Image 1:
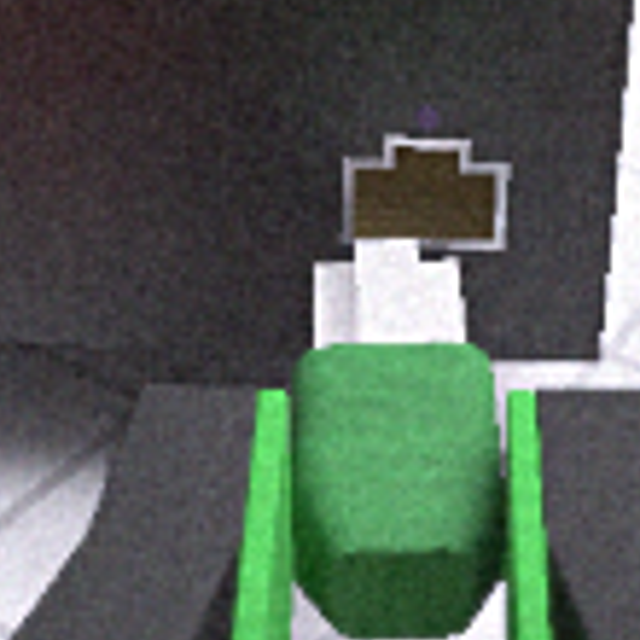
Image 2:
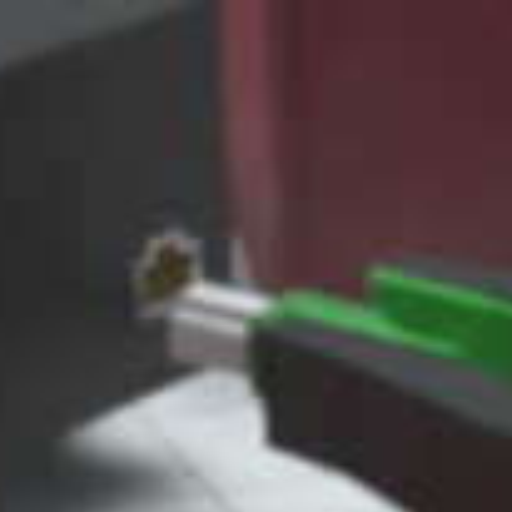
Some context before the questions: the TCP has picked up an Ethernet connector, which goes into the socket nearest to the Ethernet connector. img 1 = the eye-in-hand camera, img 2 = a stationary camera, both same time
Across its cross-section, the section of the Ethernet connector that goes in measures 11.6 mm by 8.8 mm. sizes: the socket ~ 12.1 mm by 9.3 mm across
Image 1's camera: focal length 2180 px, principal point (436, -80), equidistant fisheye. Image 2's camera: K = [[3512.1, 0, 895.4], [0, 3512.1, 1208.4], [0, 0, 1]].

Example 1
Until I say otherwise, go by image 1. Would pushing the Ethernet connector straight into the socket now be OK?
No. Swing the Ethernet connector's tail end 3 degrees left, pivoting on its leading end. Twist it 2 degrees clockwise, as seen from its tail end. Shift the Ethernet connector 3 mm right and 5 mm towards the camera. Then push it straight in.
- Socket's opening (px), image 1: (424, 204)
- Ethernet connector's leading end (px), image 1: (386, 292)
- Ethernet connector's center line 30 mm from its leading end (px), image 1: (399, 540)
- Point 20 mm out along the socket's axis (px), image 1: (422, 348)
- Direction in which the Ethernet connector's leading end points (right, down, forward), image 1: [-0.05, -0.45, 0.89]
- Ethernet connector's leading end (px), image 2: (191, 323)
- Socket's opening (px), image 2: (168, 279)
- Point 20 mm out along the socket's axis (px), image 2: (274, 308)
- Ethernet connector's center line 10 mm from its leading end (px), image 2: (246, 338)
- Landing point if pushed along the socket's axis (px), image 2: (157, 314)
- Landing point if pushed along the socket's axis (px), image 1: (388, 248)
